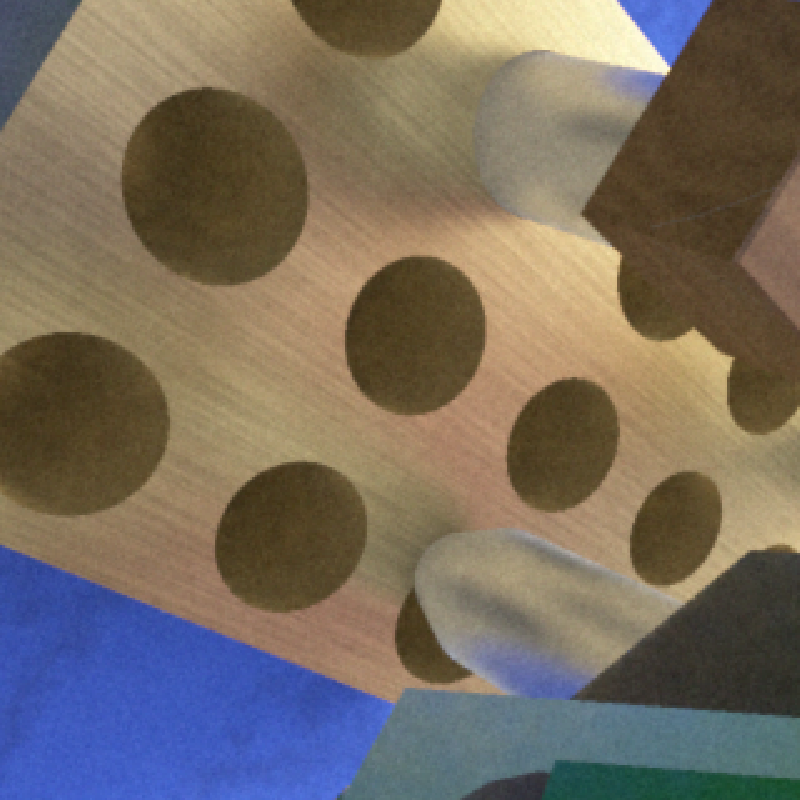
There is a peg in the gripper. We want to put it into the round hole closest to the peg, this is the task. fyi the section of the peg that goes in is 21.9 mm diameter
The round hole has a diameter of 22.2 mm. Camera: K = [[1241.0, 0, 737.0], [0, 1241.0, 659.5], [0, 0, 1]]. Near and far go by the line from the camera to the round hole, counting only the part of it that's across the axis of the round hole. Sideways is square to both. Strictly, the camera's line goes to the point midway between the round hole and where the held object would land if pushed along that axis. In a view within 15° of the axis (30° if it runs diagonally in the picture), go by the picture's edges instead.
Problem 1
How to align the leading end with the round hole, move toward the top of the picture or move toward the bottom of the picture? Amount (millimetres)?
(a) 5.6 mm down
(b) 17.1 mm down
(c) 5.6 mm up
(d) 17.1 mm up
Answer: a
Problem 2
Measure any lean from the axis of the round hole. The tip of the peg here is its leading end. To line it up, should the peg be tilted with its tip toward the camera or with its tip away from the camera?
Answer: Tilt it 8° with its tip toward the camera.
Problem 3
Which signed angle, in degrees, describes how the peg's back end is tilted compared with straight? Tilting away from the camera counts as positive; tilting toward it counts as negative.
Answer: -8°
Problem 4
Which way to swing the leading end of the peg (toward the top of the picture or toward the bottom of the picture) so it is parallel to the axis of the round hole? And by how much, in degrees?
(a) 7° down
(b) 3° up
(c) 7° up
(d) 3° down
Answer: b
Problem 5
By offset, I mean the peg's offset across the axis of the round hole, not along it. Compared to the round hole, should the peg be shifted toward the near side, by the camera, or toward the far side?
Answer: Toward the far side, 6.4 mm.
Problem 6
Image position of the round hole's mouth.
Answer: x=457, y=620
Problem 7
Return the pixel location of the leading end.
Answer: x=456, y=576
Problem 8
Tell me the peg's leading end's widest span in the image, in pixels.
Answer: 91
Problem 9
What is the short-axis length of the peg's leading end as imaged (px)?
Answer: 78
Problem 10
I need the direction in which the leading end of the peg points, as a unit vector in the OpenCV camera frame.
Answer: [-0.64, -0.31, 0.70]
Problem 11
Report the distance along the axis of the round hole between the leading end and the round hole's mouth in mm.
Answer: 1.2 mm
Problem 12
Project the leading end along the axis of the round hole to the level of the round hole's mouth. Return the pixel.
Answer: x=452, y=573
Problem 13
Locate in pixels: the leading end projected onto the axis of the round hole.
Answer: x=461, y=623
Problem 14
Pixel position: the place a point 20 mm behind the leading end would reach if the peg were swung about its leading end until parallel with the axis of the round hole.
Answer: x=531, y=627
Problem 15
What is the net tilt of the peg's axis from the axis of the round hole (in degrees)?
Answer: 8
